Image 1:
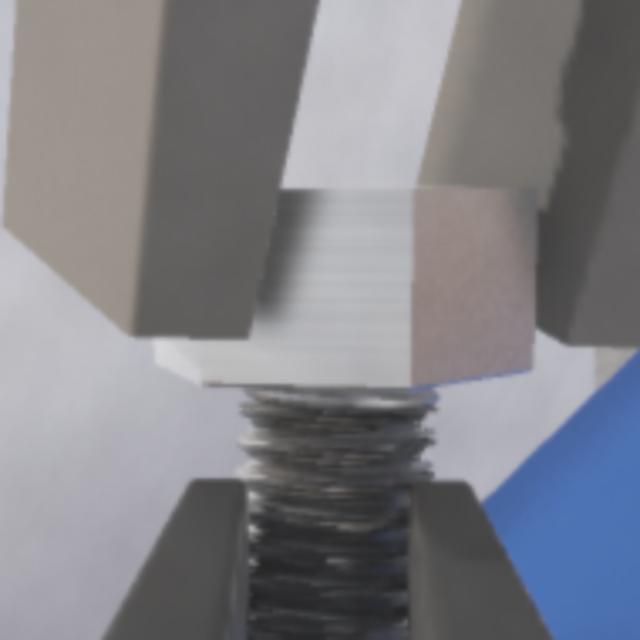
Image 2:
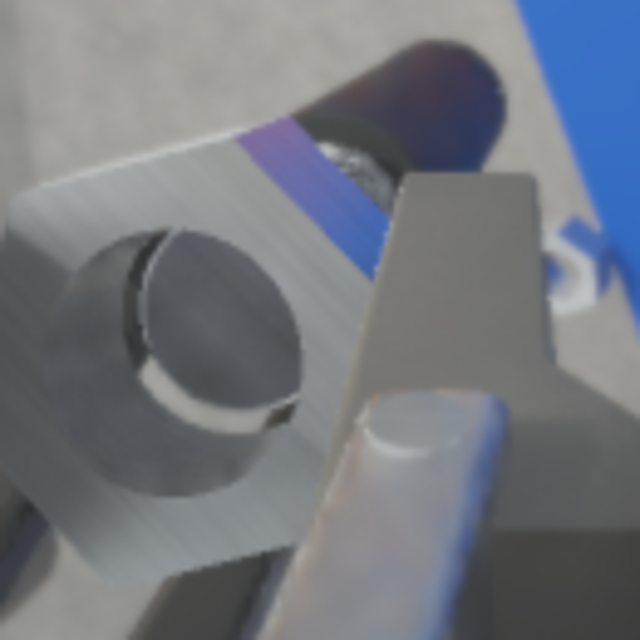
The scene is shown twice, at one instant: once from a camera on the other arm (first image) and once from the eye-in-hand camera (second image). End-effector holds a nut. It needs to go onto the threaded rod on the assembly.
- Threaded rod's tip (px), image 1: [340, 382]
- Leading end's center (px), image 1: [339, 368]
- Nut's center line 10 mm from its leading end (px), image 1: [339, 236]
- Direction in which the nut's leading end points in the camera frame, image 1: [0.00, 0.99, 0.16]
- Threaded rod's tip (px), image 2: [243, 308]
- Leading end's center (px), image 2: [236, 314]
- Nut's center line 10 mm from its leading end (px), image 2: [190, 348]
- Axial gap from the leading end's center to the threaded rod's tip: 1 mm
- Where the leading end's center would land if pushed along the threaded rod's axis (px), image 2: [240, 310]
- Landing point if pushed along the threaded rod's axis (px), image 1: [338, 383]
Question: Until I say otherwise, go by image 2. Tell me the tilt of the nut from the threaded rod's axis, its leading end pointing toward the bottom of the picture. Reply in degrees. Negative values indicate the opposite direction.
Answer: 0
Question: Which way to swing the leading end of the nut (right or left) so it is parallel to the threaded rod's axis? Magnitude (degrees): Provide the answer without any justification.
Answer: Left, 4°
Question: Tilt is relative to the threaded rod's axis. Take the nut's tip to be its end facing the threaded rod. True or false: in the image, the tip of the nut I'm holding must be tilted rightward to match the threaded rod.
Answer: False
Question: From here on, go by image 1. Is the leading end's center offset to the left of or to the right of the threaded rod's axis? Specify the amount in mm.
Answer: 0 mm
